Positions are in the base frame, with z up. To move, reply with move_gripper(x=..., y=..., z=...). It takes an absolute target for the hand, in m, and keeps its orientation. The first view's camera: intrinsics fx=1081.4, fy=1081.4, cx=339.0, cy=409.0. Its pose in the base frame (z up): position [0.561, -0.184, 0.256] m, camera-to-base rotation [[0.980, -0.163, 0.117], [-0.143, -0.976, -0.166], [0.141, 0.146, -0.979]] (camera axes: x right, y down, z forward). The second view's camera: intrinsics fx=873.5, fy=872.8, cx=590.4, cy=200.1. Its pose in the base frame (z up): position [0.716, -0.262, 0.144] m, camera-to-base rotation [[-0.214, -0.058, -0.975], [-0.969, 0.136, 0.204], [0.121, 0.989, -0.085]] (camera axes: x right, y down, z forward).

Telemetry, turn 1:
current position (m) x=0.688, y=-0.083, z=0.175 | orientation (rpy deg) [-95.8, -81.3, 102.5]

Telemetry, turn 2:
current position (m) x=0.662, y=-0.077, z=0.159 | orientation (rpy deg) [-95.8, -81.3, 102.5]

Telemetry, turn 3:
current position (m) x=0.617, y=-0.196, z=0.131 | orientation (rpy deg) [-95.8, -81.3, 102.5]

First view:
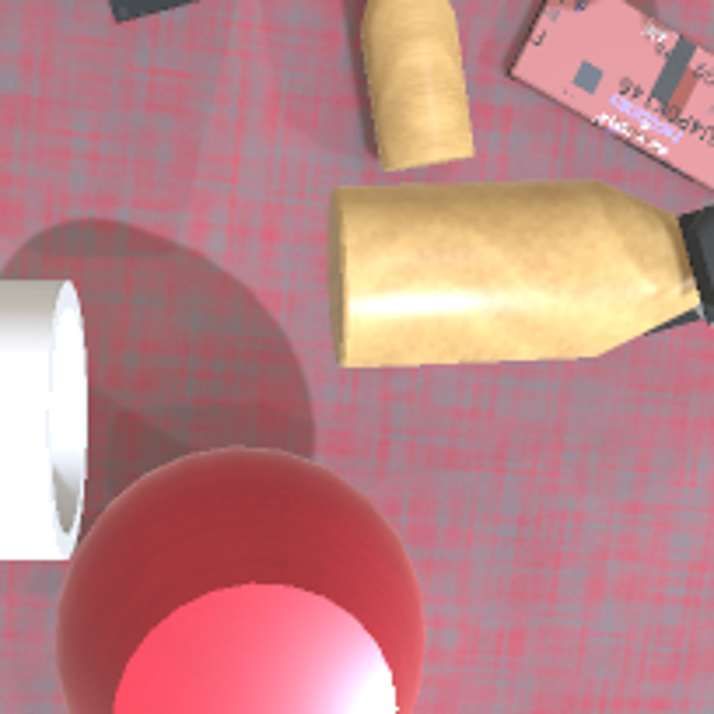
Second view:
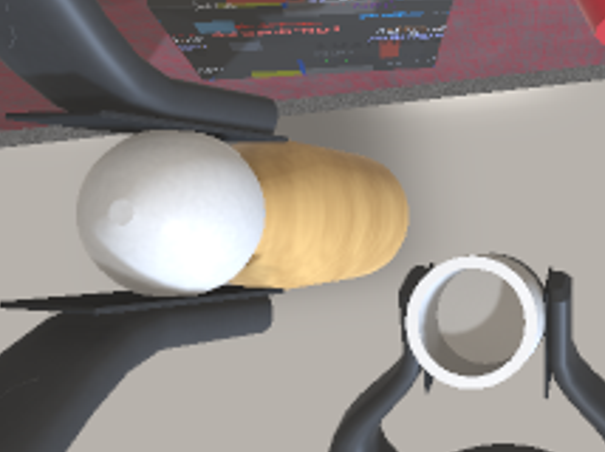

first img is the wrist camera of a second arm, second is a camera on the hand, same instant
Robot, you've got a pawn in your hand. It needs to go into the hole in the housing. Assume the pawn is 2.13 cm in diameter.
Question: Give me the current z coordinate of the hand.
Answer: 0.131

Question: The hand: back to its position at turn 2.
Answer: move_gripper(x=0.662, y=-0.077, z=0.159)
